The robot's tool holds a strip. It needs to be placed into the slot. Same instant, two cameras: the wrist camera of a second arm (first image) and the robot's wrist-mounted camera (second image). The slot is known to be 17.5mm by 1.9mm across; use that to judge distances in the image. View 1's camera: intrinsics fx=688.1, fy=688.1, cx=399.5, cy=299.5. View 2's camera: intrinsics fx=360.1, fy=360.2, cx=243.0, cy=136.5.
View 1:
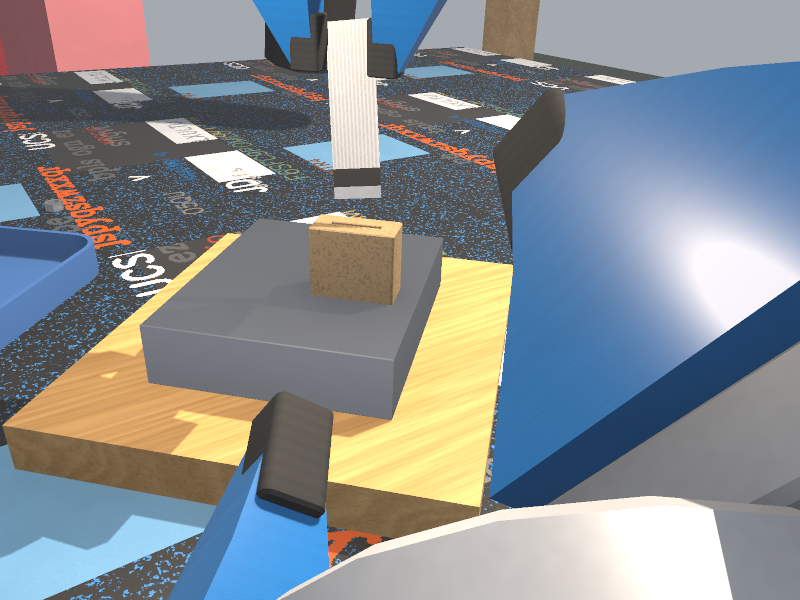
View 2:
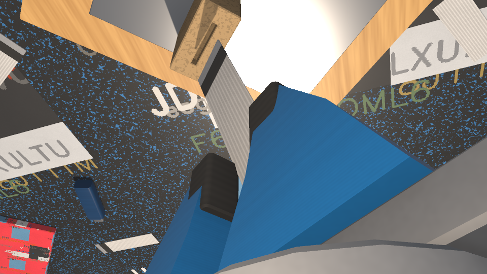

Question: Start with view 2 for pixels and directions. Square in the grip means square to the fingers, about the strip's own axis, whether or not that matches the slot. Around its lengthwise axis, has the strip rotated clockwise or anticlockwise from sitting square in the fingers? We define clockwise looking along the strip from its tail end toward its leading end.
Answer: Anticlockwise
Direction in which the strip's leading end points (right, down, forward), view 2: [-0.32, -0.66, 0.68]
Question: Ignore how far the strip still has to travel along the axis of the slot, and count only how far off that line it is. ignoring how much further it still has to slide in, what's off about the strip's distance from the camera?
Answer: it's too far
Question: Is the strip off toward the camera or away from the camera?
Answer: away from the camera
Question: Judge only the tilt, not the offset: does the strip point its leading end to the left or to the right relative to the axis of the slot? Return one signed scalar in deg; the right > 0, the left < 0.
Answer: -18
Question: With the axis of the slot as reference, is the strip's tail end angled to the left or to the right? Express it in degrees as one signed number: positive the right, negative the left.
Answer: 18
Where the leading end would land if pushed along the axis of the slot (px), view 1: (357, 222)
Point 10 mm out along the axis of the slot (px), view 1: (356, 196)
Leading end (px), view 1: (357, 198)
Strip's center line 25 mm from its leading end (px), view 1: (354, 122)
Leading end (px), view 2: (208, 60)
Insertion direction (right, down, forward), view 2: [-0.02, -0.67, 0.74]
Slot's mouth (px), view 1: (356, 224)
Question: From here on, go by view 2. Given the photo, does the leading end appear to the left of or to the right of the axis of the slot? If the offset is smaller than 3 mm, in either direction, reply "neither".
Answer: neither
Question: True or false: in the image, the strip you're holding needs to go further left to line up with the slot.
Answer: True
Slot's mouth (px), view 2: (203, 45)
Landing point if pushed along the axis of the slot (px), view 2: (209, 47)
